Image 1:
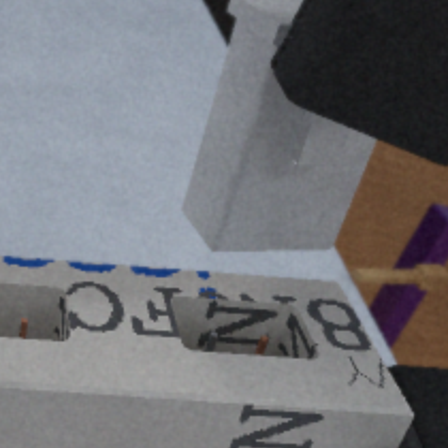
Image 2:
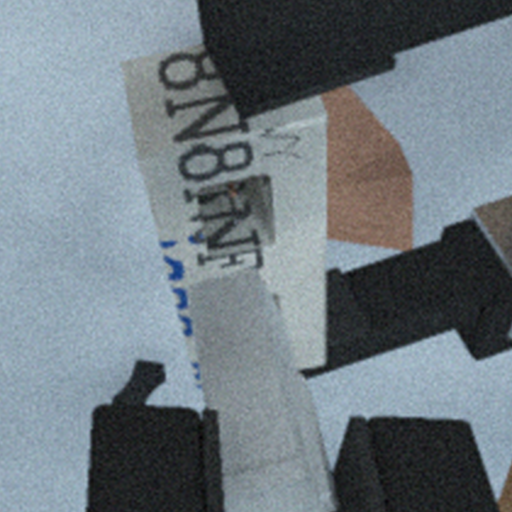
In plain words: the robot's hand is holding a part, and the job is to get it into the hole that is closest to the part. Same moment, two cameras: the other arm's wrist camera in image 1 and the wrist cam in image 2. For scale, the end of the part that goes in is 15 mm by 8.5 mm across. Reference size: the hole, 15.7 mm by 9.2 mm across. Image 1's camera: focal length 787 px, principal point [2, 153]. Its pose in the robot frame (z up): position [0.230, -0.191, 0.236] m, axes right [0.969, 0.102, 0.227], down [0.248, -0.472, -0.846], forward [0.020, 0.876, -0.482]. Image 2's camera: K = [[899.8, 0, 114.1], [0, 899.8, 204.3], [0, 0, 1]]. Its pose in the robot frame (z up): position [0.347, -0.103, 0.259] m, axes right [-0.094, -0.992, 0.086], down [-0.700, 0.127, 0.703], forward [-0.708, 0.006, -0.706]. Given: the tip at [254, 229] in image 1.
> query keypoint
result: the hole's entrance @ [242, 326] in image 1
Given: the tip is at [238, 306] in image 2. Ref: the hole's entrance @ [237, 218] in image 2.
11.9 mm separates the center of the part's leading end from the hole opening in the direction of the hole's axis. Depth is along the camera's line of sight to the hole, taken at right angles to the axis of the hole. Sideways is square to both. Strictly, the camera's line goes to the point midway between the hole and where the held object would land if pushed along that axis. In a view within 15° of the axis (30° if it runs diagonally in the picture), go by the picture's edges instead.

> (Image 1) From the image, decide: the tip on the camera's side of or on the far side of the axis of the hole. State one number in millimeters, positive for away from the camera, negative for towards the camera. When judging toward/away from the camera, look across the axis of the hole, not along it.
1.9
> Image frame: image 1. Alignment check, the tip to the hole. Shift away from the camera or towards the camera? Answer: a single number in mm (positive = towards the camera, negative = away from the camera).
1.9
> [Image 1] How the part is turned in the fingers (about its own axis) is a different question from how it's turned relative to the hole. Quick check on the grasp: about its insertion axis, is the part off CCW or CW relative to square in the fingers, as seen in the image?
CCW
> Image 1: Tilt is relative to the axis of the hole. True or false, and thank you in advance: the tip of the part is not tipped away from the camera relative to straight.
True
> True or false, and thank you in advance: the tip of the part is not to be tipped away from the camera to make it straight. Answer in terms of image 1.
False
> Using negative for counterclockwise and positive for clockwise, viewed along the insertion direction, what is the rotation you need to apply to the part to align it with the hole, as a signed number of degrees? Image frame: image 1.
+12.3°
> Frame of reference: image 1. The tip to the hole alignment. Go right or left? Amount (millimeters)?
1.9 mm right
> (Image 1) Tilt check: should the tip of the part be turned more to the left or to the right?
right
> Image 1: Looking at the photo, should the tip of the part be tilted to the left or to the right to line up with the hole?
To the right.
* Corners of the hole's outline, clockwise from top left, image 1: [168, 295], [296, 304], [322, 360], [183, 350]
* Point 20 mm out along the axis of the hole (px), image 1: [289, 181]
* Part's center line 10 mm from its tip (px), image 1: [282, 151]
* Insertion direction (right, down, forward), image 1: [-0.09, 0.86, 0.50]
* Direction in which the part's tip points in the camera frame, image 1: [-0.14, 0.87, 0.47]
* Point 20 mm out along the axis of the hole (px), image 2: [273, 359]
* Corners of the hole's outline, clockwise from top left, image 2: [195, 188], [271, 172], [276, 244], [208, 258]
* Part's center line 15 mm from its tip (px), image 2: [261, 422]
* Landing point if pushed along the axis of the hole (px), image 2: [218, 226]
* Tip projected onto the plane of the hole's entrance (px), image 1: [229, 311]
